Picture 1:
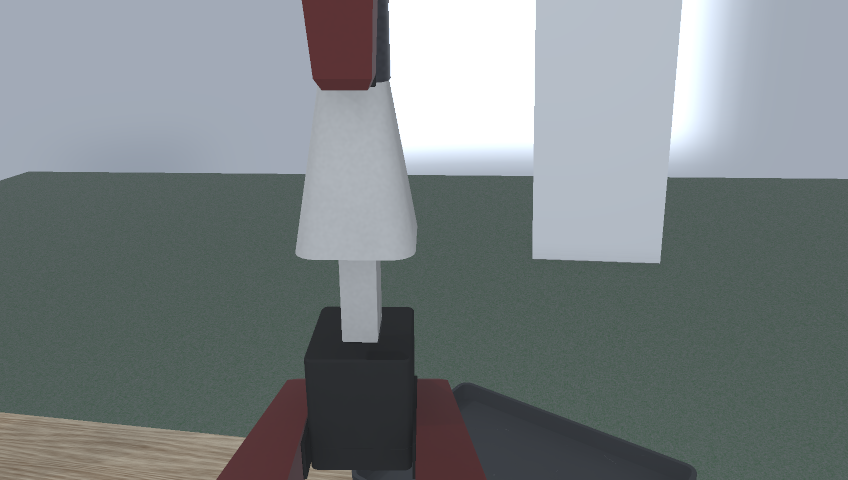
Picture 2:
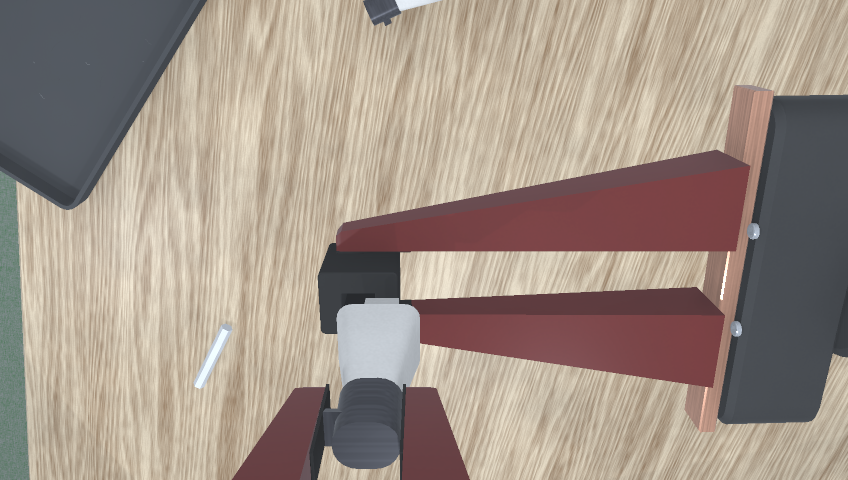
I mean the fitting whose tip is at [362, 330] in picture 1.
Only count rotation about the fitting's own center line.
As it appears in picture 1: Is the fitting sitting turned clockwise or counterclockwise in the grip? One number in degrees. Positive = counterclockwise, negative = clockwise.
0

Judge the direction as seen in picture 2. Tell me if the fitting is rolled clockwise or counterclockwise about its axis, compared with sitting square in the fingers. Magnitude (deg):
0 deg
